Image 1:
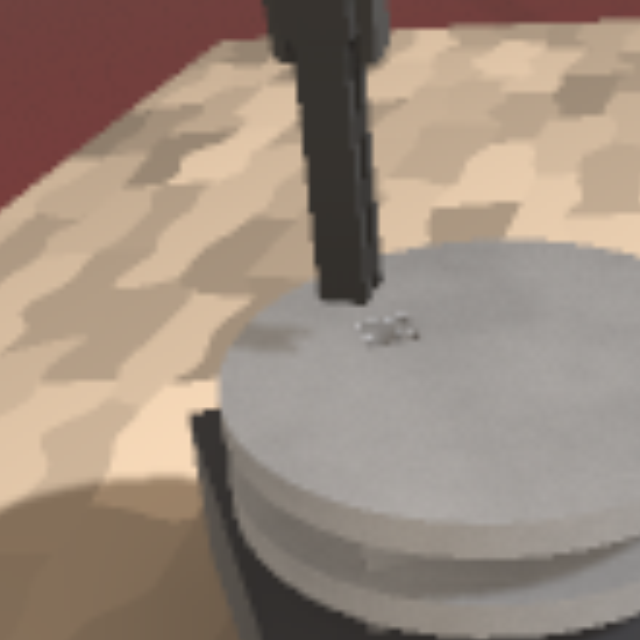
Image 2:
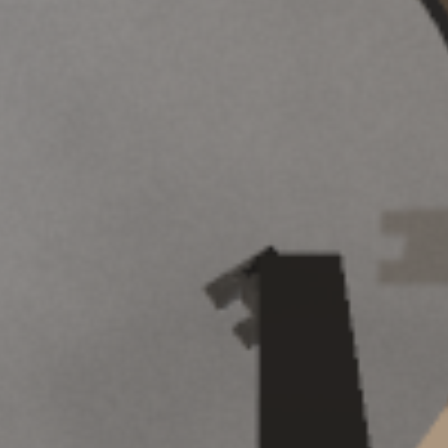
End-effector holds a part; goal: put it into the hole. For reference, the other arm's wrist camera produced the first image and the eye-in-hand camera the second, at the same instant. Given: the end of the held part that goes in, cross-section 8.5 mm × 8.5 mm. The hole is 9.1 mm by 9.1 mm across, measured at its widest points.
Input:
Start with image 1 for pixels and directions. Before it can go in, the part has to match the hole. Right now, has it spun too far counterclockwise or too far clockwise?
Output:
clockwise
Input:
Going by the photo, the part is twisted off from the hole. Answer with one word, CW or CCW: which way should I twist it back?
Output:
CCW
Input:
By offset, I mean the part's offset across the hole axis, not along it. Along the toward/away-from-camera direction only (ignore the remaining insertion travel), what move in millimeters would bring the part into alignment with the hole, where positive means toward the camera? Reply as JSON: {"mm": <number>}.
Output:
{"mm": -3.6}
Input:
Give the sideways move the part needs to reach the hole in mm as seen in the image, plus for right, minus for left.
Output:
+5.5 mm
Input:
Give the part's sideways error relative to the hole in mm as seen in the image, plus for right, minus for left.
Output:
-5.5 mm
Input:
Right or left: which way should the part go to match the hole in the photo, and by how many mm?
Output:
Right, 5.5 mm
